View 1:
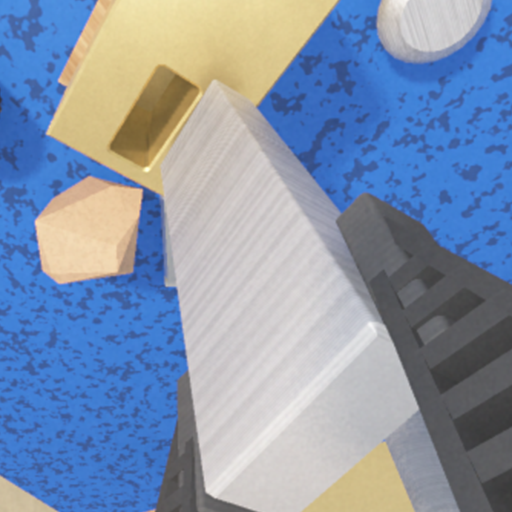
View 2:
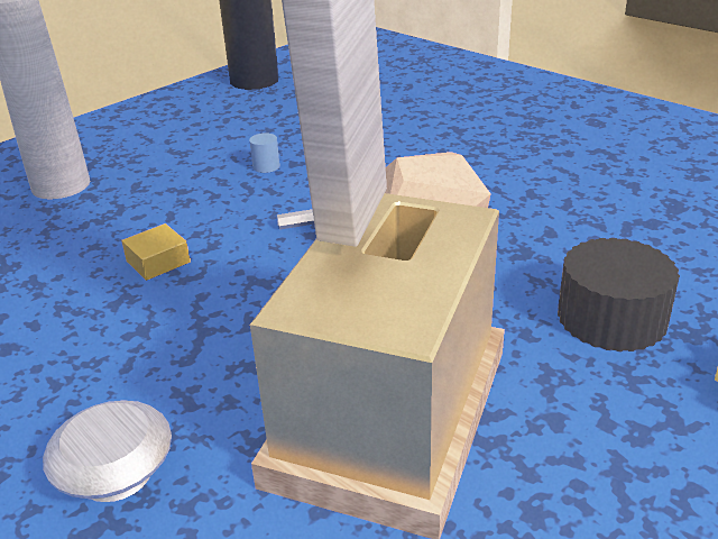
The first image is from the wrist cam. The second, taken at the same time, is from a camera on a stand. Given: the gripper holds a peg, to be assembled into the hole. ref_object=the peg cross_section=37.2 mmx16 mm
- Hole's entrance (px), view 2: (401, 229)
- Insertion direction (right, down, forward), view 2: [0.04, 0.83, 0.55]
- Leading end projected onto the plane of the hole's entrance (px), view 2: (354, 234)
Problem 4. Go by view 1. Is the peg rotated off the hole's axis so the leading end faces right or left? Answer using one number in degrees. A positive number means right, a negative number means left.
-4
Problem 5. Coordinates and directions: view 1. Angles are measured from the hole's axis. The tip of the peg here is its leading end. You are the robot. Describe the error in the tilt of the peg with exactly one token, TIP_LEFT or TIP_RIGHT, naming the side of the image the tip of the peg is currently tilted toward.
TIP_LEFT
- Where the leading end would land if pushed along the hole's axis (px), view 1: (202, 123)
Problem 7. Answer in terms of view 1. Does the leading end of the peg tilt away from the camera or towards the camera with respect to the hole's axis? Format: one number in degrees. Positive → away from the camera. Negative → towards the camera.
7
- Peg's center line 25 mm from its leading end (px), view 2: (347, 160)
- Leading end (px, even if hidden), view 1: (203, 133)
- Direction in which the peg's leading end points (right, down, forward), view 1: [-0.03, -0.48, 0.88]
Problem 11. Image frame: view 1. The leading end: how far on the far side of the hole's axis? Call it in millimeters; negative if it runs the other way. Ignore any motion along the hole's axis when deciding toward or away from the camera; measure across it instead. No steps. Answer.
2
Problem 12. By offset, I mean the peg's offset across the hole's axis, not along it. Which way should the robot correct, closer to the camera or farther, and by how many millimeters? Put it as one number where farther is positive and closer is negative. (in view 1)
-2 mm
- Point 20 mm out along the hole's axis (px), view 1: (151, 145)
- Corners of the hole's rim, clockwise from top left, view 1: (159, 64), (202, 90), (146, 171), (107, 149)
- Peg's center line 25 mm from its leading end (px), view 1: (213, 159)
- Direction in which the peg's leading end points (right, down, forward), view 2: [0.08, 0.75, 0.65]
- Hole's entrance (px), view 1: (152, 121)
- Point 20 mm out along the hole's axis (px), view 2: (401, 183)
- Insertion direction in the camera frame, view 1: [0.03, -0.59, 0.81]
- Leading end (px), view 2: (353, 215)
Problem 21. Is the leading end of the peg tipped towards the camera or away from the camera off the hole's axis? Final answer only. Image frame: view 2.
Away
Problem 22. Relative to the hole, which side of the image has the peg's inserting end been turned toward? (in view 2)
Right
